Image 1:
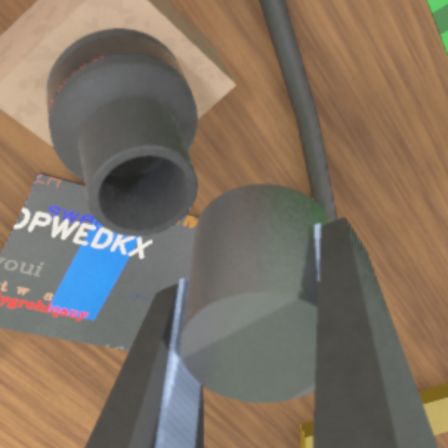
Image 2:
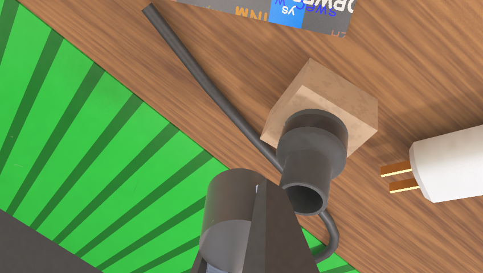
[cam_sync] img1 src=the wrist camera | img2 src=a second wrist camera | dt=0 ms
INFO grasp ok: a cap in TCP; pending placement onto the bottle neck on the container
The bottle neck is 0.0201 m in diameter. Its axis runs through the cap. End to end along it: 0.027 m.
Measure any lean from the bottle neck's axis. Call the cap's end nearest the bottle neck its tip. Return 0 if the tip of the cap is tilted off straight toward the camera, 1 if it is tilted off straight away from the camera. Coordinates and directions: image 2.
1
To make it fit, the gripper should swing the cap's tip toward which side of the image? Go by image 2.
Right
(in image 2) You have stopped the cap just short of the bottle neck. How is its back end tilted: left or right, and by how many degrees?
Right, 13°
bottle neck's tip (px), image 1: (144, 193)
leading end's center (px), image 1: (263, 237)
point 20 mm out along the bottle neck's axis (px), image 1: (163, 266)
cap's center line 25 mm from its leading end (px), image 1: (261, 342)
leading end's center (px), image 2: (240, 194)
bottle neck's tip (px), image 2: (301, 199)
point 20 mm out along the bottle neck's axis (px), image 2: (292, 243)
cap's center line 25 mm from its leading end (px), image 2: (238, 244)
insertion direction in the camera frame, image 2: [0.28, -0.63, 0.72]
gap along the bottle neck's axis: 5.0 mm
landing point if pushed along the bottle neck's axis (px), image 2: (243, 184)
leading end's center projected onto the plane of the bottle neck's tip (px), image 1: (256, 221)
